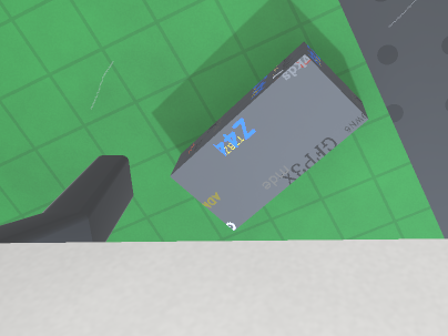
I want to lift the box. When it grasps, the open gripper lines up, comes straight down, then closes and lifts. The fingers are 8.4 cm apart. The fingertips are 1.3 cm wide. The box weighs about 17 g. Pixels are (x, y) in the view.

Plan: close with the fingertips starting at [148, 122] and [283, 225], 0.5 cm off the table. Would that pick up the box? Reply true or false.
true
